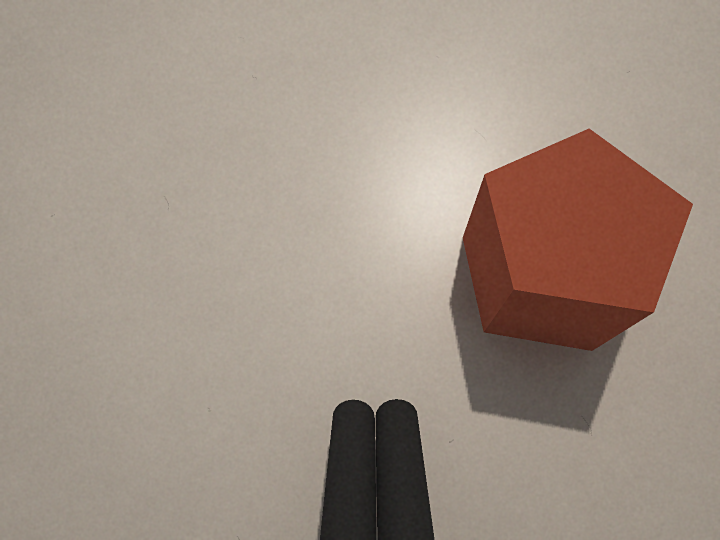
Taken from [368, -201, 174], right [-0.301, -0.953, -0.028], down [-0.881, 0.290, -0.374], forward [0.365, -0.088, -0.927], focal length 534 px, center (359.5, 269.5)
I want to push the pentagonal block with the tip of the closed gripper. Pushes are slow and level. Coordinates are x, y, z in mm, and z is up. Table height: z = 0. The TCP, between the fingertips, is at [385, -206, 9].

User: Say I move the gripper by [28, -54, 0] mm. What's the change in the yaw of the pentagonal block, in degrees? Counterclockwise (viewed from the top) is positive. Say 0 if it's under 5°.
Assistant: 0
